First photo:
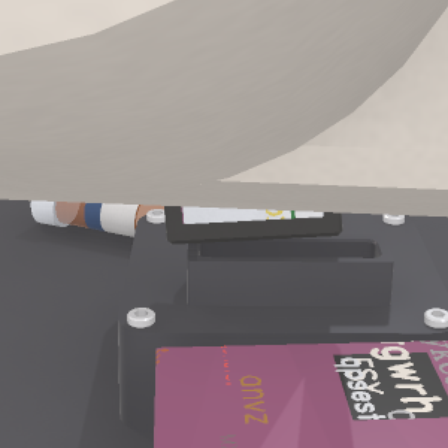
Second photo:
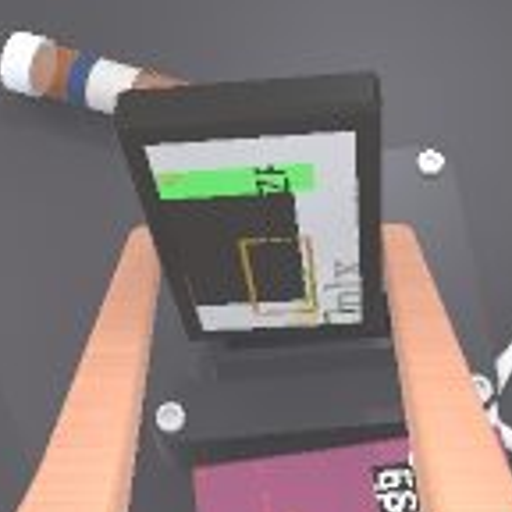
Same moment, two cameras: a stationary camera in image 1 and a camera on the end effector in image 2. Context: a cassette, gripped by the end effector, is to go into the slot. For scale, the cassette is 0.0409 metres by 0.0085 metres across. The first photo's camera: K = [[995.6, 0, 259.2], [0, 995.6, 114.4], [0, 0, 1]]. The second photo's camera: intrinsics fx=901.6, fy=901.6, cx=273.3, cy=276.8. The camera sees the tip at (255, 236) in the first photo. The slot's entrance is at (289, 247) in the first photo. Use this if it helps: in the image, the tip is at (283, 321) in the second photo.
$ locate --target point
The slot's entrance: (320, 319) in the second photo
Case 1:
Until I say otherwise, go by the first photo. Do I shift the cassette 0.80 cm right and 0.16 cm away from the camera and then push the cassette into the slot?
Not yet. Swing the cassette's rear end 5° right and 8° towards the camera, pivoting on its tip. Turn it 5° counterclockwise, as seen from its rear end. Then make that move, and guide it straight in.
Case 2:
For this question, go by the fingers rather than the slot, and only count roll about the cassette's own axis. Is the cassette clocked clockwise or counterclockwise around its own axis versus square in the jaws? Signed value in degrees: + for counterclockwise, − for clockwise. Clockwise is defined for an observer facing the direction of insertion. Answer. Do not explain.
0
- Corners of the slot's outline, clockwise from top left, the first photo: (200, 239), (374, 240), (380, 257), (199, 256)
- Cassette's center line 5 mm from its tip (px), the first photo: (253, 215)
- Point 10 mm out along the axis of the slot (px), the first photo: (290, 208)
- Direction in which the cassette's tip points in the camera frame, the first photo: [0.07, 0.99, 0.14]
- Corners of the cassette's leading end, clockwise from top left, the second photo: (193, 314), (374, 304), (376, 329), (191, 339)
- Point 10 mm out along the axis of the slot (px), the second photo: (322, 299)
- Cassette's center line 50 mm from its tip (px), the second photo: (256, 161)
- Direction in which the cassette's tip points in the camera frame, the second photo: [0.10, 0.57, 0.82]
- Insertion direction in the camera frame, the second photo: [0.00, 0.45, 0.89]
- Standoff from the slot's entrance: 0.33 cm
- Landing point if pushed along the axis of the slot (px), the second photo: (283, 327)
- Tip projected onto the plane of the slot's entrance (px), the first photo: (255, 249)
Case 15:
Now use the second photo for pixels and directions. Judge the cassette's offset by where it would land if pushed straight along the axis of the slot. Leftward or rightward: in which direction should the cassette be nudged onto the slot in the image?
Rightward
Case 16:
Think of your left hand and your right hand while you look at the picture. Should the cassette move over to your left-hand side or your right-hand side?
It should move over to the right-hand side.
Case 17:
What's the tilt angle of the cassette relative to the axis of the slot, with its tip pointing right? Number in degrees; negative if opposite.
6
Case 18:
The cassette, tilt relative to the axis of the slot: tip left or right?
Right
